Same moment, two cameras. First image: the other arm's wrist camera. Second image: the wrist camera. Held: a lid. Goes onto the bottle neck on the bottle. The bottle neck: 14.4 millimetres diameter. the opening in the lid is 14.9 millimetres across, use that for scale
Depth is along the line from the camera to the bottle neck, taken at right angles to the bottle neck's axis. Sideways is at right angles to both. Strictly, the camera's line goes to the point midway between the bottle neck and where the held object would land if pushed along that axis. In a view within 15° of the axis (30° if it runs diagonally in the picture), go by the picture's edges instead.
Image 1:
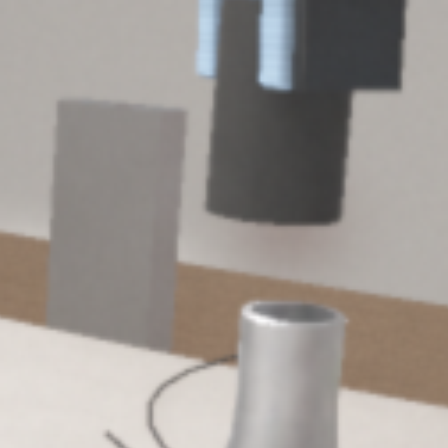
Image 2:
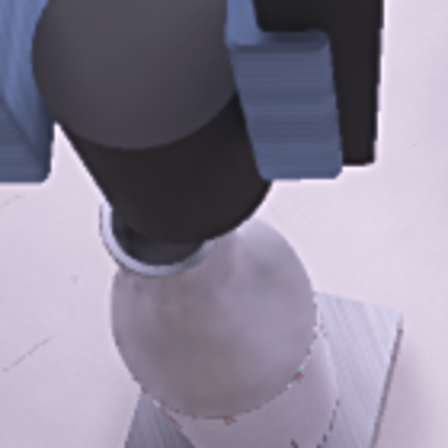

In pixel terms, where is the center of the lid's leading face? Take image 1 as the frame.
[273, 214]
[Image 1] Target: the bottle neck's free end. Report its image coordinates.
[293, 312]
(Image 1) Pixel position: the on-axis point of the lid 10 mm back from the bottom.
[279, 142]
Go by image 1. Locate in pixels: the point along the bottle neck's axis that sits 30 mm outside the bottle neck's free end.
[312, 91]
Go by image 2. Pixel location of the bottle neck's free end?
[162, 215]
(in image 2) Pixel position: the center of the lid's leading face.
[188, 158]
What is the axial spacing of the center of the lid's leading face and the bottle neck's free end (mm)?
13
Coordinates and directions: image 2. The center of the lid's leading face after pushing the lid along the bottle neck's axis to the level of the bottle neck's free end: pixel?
[204, 195]
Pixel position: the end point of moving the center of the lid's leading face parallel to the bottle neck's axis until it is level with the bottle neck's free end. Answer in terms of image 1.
[266, 304]
